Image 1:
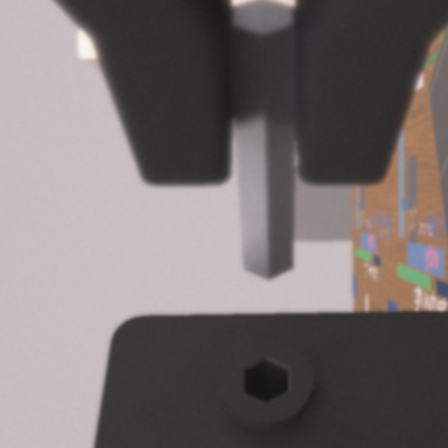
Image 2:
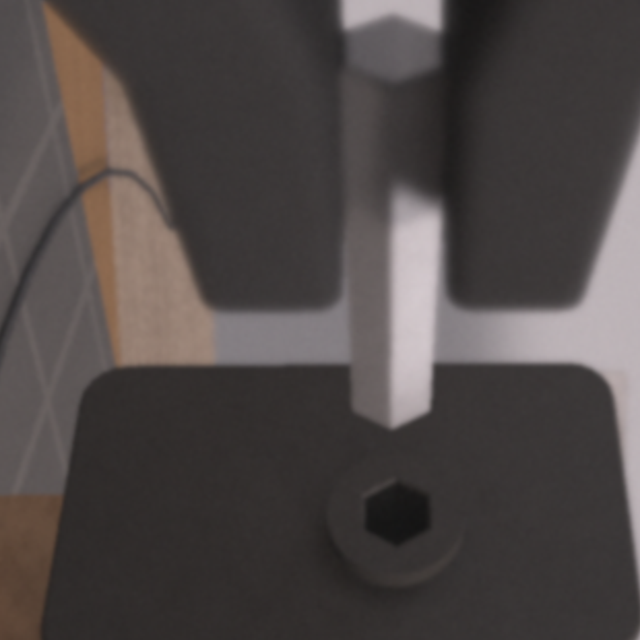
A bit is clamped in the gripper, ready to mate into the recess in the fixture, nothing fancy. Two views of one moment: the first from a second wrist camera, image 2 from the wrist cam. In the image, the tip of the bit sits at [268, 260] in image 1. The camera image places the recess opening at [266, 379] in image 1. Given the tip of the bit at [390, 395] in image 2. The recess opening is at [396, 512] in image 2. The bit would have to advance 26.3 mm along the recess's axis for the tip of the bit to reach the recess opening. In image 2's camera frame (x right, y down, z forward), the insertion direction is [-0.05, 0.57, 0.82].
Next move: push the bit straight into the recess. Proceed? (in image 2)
Not yet. Shift the bit 2.6 mm away from the viewer. Then slide it straight in.

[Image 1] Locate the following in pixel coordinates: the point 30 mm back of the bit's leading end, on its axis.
[264, 79]

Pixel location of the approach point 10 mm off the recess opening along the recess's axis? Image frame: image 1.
[266, 344]

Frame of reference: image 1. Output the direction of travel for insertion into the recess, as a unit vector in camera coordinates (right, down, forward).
[-0.04, 0.67, 0.74]

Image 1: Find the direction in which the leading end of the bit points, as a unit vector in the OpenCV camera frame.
[-0.03, 0.66, 0.75]

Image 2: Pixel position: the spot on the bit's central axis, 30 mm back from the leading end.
[392, 140]

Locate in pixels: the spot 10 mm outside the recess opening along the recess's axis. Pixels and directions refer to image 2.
[395, 464]

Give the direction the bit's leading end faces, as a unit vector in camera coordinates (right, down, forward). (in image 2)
[-0.06, 0.58, 0.81]

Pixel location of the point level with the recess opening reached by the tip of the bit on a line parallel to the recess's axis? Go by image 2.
[392, 533]

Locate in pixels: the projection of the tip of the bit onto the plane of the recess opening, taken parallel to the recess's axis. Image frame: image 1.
[268, 365]
